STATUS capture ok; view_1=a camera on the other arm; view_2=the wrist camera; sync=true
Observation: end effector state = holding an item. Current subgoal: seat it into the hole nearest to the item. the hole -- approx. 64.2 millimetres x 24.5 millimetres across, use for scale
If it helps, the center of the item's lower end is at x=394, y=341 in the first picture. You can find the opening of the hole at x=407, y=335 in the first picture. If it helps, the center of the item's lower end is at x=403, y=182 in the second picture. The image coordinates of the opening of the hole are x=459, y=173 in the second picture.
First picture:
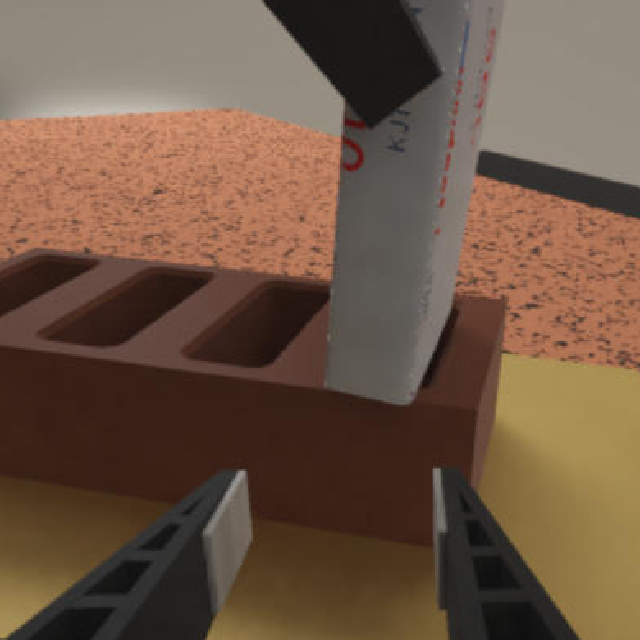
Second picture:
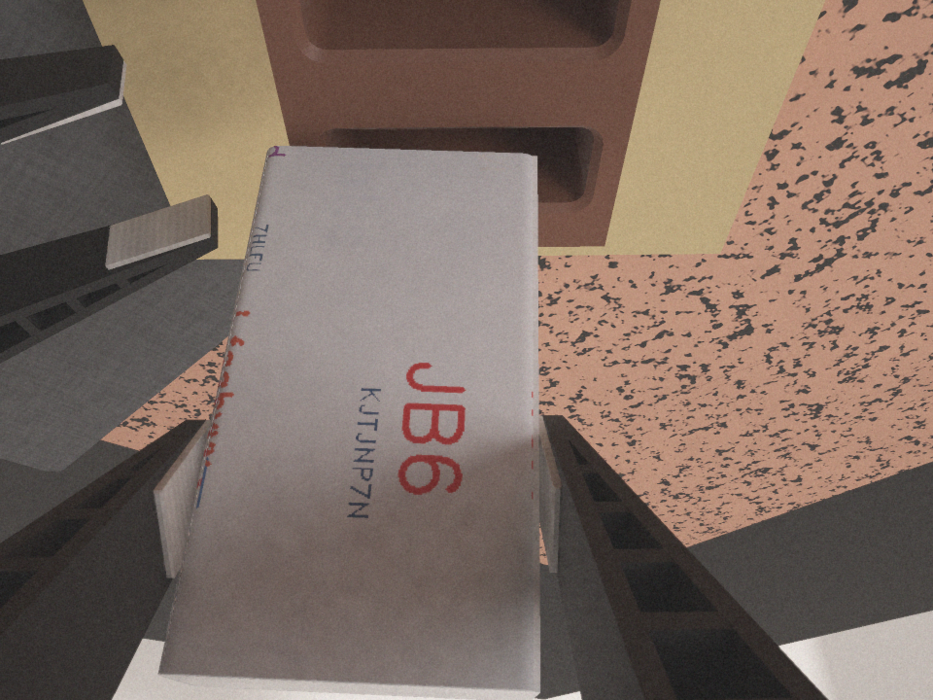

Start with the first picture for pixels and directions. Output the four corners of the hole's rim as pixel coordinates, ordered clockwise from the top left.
x=392, y=294, x=462, y=302, x=426, y=387, x=337, y=375
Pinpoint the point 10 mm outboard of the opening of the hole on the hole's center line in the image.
x=408, y=304
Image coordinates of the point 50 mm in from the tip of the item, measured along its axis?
x=417, y=165
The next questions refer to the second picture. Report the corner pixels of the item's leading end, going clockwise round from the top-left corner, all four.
x=263, y=144, x=537, y=153, x=529, y=217, x=284, y=209
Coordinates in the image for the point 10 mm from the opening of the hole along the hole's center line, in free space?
x=460, y=202
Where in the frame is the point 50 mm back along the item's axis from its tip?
x=385, y=366
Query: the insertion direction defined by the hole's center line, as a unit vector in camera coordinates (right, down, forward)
[-0.01, -0.83, 0.56]
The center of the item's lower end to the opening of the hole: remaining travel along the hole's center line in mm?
3.8 mm
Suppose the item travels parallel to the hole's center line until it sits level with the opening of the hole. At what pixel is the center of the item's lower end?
x=403, y=171
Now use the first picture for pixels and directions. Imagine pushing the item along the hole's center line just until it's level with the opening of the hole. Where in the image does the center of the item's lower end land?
x=394, y=353
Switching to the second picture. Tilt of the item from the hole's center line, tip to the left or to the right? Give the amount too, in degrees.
right, 3 degrees
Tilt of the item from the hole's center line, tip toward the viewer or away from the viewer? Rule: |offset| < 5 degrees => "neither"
toward
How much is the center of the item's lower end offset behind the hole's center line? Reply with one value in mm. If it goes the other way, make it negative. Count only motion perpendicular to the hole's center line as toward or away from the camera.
-0.3
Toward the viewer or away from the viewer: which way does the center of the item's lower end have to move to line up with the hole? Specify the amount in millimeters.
away, 0.3 mm
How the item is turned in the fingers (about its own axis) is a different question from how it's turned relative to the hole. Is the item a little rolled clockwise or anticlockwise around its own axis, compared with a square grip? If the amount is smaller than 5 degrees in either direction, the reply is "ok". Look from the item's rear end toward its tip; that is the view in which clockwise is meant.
ok
